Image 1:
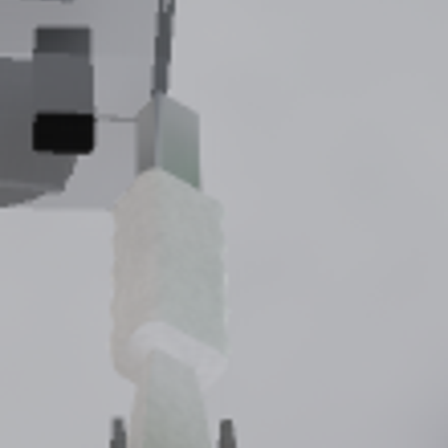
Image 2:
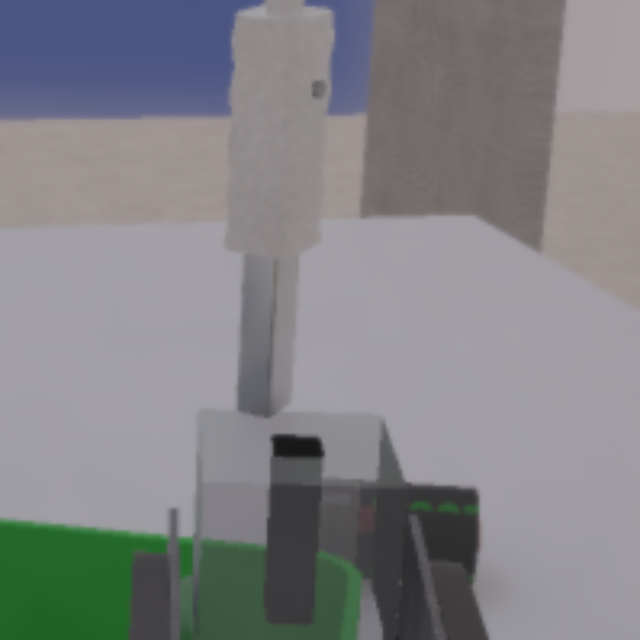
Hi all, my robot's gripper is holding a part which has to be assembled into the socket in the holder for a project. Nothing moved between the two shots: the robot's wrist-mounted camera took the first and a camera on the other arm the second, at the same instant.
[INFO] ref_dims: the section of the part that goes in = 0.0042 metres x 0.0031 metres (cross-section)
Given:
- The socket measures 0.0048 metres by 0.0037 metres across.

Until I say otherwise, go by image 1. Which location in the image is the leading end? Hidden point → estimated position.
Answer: (168, 115)
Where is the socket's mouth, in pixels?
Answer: (64, 133)
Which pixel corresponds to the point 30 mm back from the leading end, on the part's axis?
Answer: (169, 345)
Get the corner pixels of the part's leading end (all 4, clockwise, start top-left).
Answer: (157, 88), (201, 114), (178, 141), (135, 116)
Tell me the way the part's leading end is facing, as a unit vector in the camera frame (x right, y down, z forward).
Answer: [0.08, -0.58, 0.81]
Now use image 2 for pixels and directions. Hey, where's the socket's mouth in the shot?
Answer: (297, 446)
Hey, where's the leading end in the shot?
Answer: (263, 407)
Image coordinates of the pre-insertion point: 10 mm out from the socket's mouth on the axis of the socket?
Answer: (304, 322)
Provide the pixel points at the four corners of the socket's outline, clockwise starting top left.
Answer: (271, 434), (318, 436), (324, 458), (275, 456)
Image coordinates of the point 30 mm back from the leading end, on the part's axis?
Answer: (283, 40)
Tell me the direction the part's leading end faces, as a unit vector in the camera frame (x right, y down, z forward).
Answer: [-0.02, 0.94, 0.34]
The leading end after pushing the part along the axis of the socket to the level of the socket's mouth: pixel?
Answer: (263, 410)
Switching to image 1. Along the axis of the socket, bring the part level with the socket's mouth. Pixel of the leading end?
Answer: (167, 113)
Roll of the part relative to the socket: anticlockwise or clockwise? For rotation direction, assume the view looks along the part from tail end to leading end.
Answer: Clockwise
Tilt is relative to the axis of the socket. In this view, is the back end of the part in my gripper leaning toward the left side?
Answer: Yes
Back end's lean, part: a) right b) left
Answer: b
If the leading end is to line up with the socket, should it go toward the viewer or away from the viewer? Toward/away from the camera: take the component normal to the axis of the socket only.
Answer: Away
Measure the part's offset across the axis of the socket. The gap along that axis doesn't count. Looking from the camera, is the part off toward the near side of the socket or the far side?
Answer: Near side
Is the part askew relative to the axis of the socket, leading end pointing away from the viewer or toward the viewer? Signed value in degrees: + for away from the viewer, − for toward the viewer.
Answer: 0
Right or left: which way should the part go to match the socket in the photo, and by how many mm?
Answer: Left, 8.3 mm
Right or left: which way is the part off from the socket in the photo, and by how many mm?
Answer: Right, 8.3 mm
